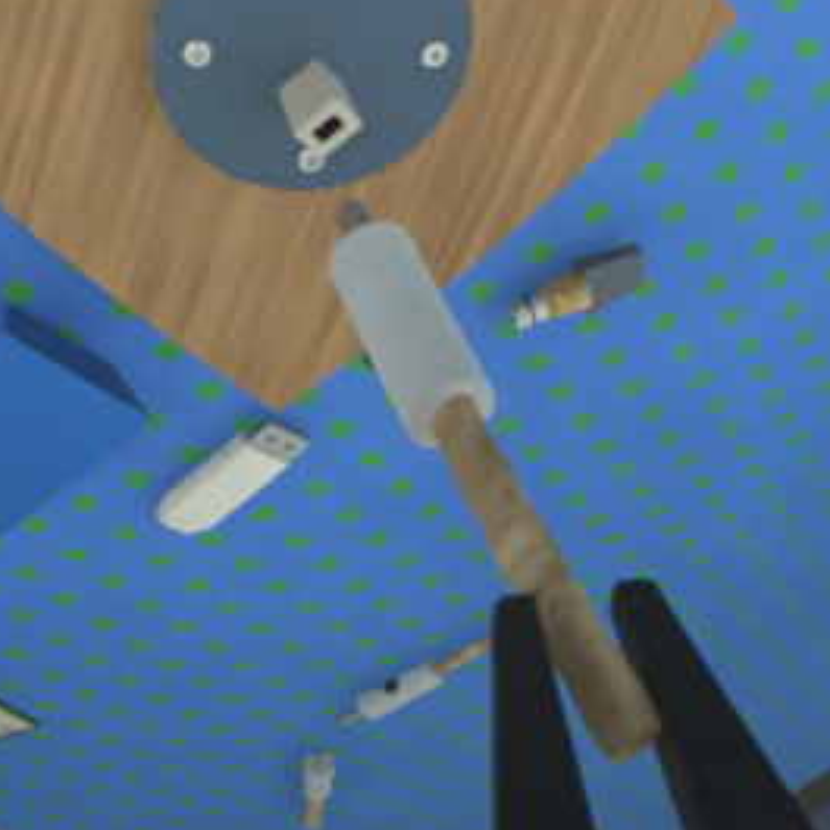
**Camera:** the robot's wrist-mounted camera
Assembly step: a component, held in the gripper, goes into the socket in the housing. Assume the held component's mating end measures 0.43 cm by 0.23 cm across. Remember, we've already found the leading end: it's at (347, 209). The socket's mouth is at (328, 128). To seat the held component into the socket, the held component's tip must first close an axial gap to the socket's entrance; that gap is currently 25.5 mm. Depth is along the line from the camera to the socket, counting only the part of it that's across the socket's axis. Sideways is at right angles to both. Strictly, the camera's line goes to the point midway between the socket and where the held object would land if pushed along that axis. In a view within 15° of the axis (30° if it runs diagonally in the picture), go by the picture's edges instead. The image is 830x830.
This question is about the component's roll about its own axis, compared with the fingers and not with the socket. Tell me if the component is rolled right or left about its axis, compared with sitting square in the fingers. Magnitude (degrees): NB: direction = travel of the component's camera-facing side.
Unclear from this view: probably between 11.0 degrees right and 45.0 degrees right. A closer look or another angle would help.
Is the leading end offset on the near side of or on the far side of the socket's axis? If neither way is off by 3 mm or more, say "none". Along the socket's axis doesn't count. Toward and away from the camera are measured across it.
none
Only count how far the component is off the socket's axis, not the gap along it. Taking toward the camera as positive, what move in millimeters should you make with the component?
-1.8 mm
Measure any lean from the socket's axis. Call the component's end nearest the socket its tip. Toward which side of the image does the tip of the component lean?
Left
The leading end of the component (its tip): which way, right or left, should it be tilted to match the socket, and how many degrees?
Right, 1.6°
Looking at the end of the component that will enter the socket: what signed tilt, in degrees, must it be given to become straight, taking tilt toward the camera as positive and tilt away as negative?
-1.5°
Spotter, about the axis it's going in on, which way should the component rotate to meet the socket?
Clockwise
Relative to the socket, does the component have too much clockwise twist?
No.
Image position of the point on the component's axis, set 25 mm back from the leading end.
(401, 318)
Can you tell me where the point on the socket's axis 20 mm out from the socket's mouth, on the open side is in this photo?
(357, 192)
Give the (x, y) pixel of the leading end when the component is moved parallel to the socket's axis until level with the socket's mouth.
(311, 126)
